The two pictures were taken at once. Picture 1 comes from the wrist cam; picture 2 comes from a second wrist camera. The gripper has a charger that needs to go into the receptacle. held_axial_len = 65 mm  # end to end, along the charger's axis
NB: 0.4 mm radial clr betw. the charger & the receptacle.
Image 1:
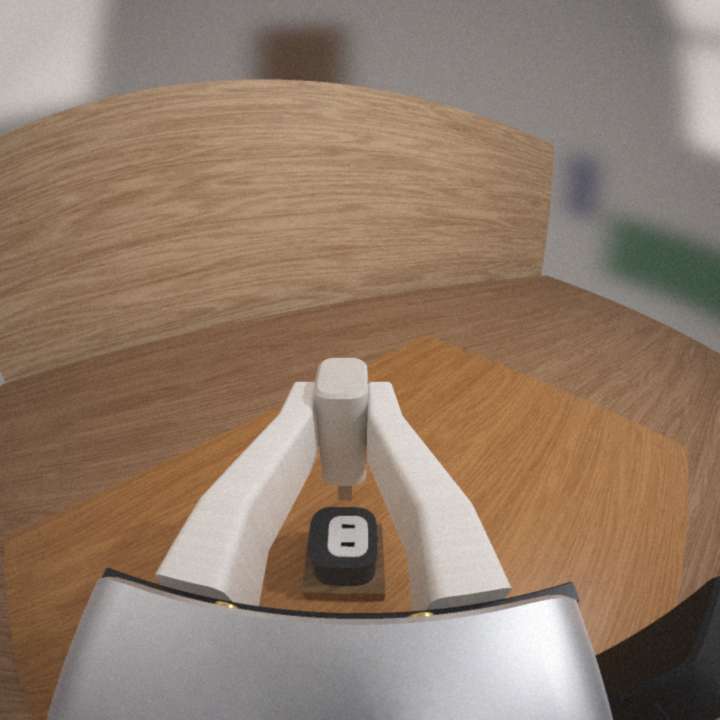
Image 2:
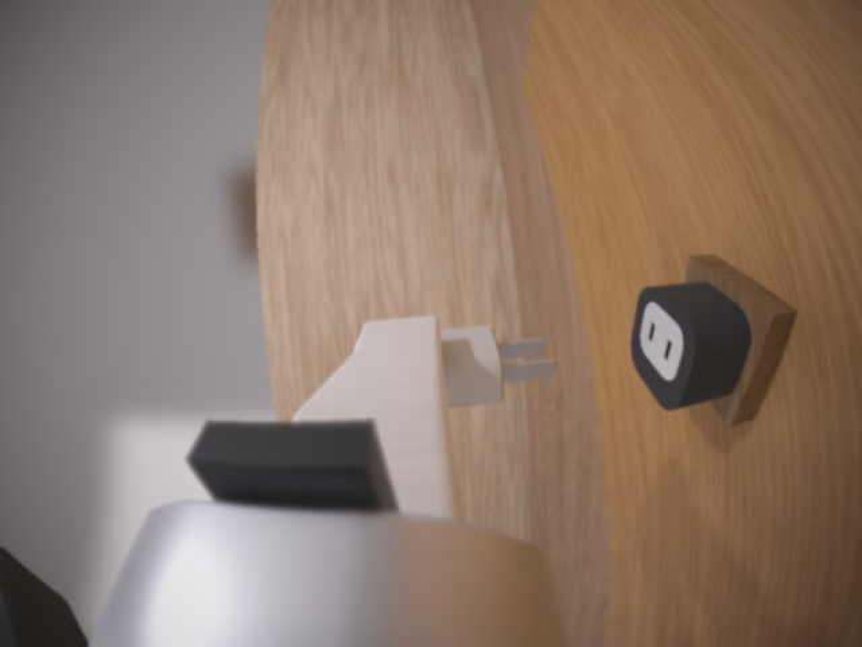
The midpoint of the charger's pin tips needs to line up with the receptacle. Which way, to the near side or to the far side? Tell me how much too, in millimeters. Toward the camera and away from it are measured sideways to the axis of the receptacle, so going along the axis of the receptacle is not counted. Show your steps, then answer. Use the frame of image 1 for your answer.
Image 1: tip at (345, 489), receptacle at (348, 535)
Image 2: tip at (549, 356), receptacle at (659, 340)
Let g be the gap along the axis, d the offset away from image 1's camera, and s the offset to the right in image 1
s ≈ 0.1 mm
In image 1 it looks 22.5 mm out along the axis: 0.51 g + 0.86 d = 22.5
In image 2 it looks 37.7 mm out along the axis: 0.85 g + 0.44 d - 0.28 s = 37.7
Solving: g = 44.5 mm, d = -0.2 mm
Answer: Far side, 0.2 mm

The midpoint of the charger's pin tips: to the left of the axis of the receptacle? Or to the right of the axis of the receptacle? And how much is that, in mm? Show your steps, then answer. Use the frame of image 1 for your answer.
Tip at (345, 489), receptacle at (348, 535)
Gap along the axis ≈ 44.6 mm
Pushed straight in, it lands at (348, 535)
Its miss has a component of 0.2 px right
Scale that way ≈ 1.74 px/mm
Offset = 0.2 / 1.74 = 0.1 mm
Answer: Right, 0.1 mm

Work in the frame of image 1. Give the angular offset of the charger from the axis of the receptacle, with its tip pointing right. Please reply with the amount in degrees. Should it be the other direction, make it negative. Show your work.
Tip at (345, 489)
50 mm back along its center line: (342, 407)
If it were straight, that would be at (342, 407)
The difference has a component of 0.4 px right
At about 2.6 px/mm, that's 0.4 / 2.6 = 0.2 mm
Its rear end leans asin(0.2 / 50) = 0° that way
Answer: 0

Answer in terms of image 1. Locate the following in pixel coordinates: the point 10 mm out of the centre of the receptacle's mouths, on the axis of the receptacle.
(347, 526)

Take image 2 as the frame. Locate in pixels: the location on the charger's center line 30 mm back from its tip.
(462, 366)

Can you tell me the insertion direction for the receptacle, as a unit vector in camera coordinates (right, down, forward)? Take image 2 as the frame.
[0.99, -0.10, -0.04]

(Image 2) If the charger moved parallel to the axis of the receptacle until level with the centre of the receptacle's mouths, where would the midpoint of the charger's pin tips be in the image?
(660, 341)

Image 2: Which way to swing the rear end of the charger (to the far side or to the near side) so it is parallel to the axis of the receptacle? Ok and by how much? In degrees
0 degrees
